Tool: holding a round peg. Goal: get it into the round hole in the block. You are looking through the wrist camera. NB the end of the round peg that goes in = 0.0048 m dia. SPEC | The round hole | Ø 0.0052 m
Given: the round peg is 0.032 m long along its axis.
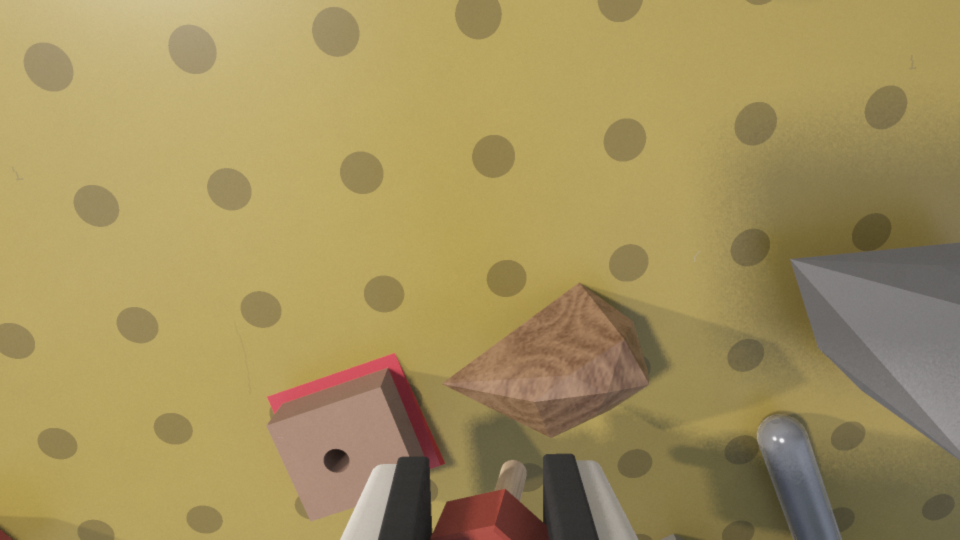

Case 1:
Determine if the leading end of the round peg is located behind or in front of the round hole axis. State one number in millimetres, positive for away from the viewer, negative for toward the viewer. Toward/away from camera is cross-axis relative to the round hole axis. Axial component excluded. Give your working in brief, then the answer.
Tip at x=514, y=470, round hole at x=336, y=460
Gap along the axis ≈ 5.0 mm
Pushed straight in, it lands at x=512, y=457
Its miss has a component of 30.6 px toward the viewer
Scale that way ≈ 4.64 px/mm
Offset = 30.6 / 4.64 = 6.6 mm
Final answer: -6.6
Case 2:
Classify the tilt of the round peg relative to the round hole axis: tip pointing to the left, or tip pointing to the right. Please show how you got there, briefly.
Tip at x=514, y=470
20 mm back along its center line: x=496, y=534
If it were straight, that would be at x=521, y=536
The difference has a component of 24.3 px to the left
At about 6.28 px/mm, that's 24.3 / 6.28 = 3.9 mm
Its rear end leans asin(3.9 / 20) = 11° that way, so its tip points to the right
Final answer: Right
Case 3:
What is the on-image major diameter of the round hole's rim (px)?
26 px
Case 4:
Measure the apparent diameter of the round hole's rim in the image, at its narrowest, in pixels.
24 px
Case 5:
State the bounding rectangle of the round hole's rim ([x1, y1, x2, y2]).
[323, 448, 349, 472]
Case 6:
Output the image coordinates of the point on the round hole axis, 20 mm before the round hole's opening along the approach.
x=310, y=521
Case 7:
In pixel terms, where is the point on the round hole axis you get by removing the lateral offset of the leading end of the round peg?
x=330, y=474
